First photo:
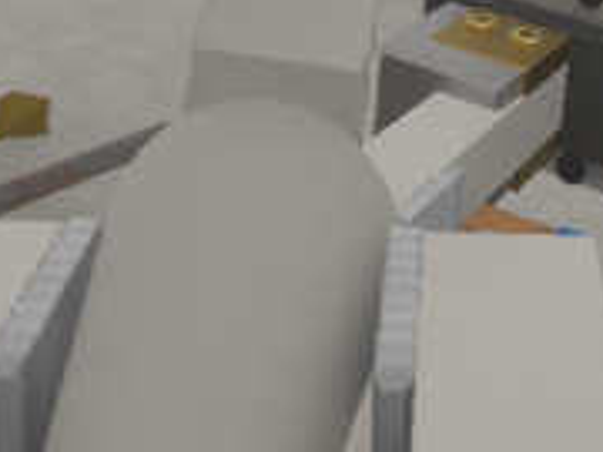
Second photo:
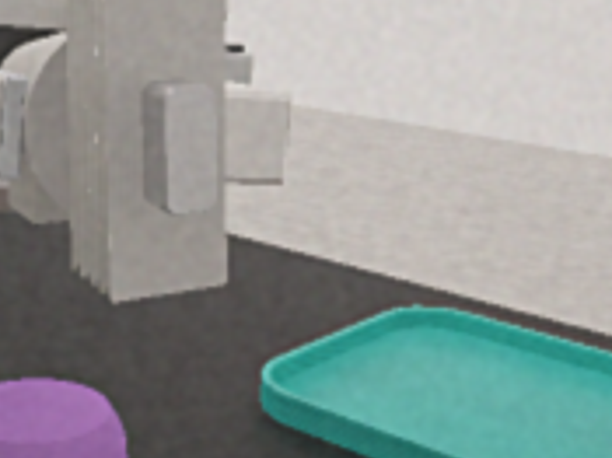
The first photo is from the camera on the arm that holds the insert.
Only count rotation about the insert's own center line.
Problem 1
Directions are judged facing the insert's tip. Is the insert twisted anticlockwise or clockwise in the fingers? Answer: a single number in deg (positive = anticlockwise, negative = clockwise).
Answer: 7
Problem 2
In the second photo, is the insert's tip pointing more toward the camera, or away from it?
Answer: Toward
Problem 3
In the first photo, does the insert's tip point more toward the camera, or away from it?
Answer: Away
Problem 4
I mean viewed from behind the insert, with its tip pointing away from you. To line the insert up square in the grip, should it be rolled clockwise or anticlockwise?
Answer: Anticlockwise
